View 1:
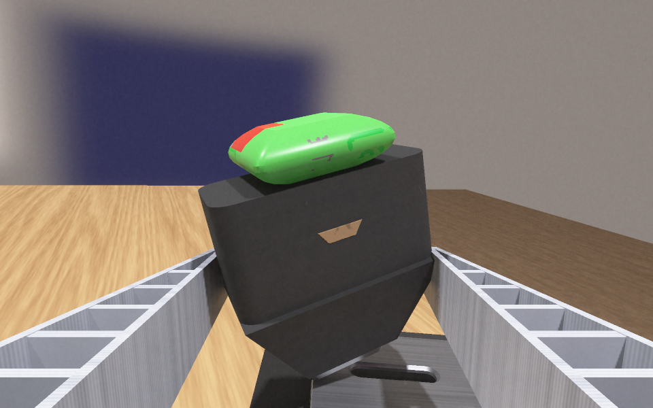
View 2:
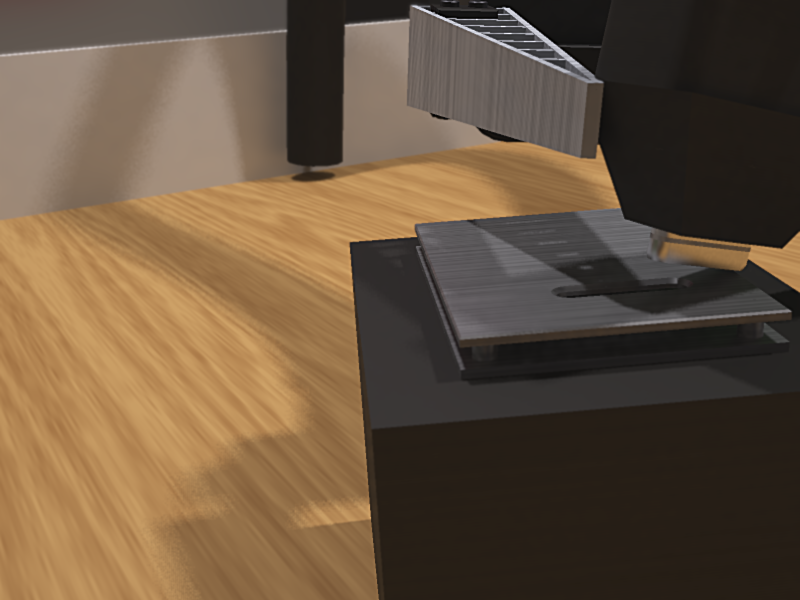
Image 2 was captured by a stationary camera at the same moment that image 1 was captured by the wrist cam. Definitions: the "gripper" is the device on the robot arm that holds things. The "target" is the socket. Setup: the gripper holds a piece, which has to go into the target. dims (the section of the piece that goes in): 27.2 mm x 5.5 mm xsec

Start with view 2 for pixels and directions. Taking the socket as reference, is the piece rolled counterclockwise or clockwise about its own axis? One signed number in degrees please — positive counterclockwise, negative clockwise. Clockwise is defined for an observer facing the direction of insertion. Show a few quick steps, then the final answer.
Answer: Across its tip, its midline runs from [687, 261] to [705, 267]
Matched to the socket, that would run from [691, 261] to [700, 266]
So it's rolled about 24° counterclockwise
Answer: 24

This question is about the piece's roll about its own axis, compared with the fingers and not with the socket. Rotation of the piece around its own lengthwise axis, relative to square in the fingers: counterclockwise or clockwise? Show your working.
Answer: Across its tip, its midline runs from [687, 261] to [705, 267]
Square in the fingers, that would run from [691, 261] to [700, 266]
So it's rolled about 24° counterclockwise
Answer: Counterclockwise

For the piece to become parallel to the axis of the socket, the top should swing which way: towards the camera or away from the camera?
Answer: Towards

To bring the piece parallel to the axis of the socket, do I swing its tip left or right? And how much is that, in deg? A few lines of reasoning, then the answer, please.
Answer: Tip at [695, 264]
50 mm back along its center line: [757, 21]
If it were straight, that would be at [704, 17]
The difference has a component of 55.9 px right
At about 5.35 px/mm, that's 55.9 / 5.35 = 10.4 mm
Its top leans asin(10.4 / 50) = 12° that way, so its tip points left
Answer: 12° right

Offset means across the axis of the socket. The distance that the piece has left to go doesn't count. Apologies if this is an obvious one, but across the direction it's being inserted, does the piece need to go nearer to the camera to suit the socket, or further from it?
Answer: nearer

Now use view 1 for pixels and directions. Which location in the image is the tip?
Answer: [345, 360]

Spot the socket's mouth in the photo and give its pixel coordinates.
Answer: [394, 371]

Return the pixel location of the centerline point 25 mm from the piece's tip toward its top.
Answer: [333, 292]

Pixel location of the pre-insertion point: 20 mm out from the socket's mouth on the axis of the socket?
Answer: [402, 315]

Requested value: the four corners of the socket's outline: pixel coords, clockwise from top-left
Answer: [351, 362], [433, 368], [438, 381], [352, 374]

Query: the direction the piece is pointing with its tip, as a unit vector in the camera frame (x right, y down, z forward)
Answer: [0.17, 0.94, 0.31]

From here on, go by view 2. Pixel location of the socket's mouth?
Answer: [622, 287]

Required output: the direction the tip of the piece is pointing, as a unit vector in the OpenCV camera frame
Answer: [-0.18, 0.96, 0.21]

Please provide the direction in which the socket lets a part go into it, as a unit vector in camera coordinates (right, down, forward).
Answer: [0.06, 0.95, 0.31]

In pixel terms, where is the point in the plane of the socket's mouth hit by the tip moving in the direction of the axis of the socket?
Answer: [695, 280]

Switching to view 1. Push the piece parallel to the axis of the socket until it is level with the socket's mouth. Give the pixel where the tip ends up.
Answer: [344, 369]

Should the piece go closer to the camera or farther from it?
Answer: Farther

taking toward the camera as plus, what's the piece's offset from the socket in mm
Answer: +3.9 mm
